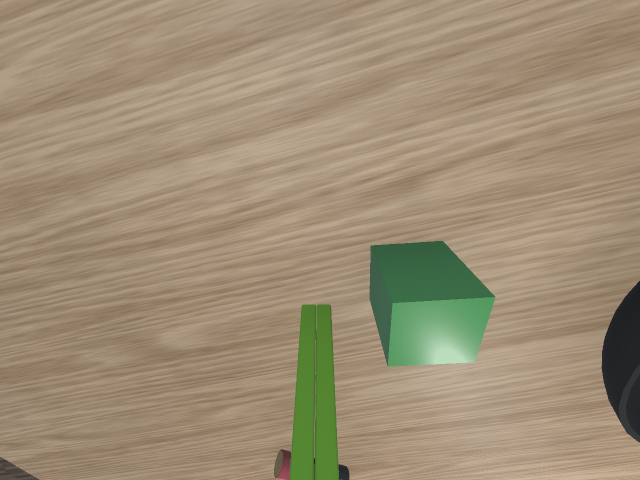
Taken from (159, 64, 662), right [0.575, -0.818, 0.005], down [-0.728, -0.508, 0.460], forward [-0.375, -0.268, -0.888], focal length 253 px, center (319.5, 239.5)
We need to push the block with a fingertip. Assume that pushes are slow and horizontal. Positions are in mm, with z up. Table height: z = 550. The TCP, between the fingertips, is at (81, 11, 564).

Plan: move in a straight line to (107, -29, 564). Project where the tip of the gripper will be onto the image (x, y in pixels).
(408, 316)

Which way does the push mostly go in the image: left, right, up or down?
right

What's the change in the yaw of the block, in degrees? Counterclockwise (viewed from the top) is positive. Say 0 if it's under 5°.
43
